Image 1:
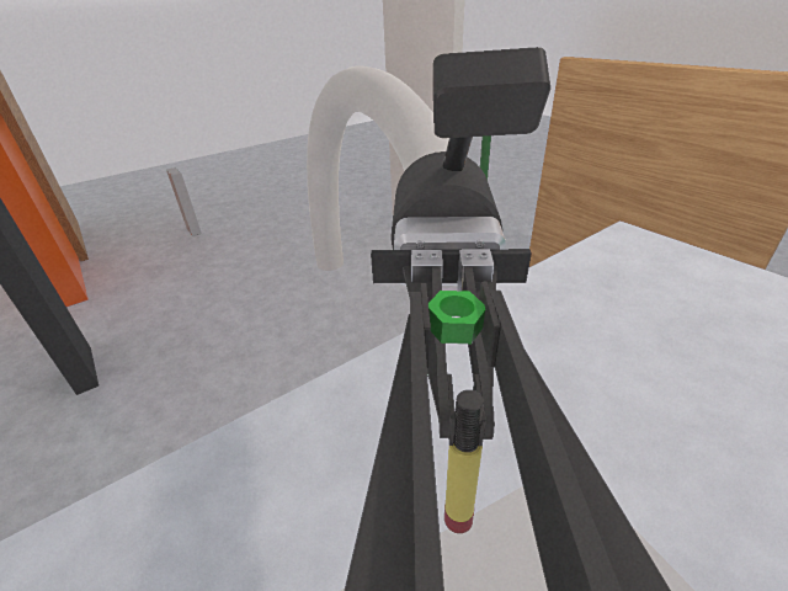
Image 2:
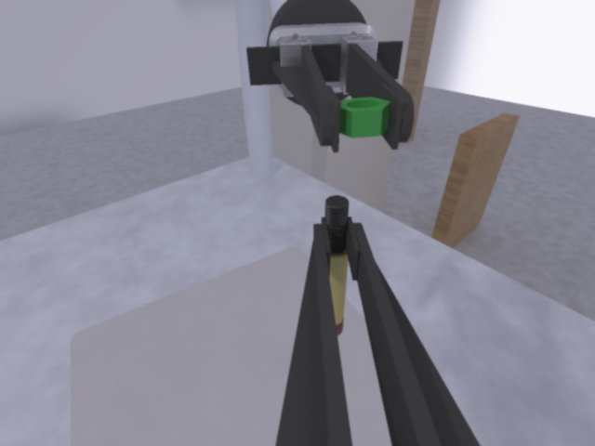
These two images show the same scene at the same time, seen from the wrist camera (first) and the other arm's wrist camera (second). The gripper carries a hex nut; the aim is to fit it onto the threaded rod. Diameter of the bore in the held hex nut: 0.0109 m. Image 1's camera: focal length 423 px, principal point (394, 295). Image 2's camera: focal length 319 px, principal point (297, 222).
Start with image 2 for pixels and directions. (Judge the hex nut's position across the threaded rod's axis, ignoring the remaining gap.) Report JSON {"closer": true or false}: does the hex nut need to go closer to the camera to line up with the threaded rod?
{"closer": false}
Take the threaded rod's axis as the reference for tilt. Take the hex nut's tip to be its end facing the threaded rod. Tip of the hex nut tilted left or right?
Right
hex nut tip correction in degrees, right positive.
-3
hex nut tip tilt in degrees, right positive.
3
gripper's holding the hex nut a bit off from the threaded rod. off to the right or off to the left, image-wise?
to the right
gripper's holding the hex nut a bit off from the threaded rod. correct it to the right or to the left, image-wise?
to the left
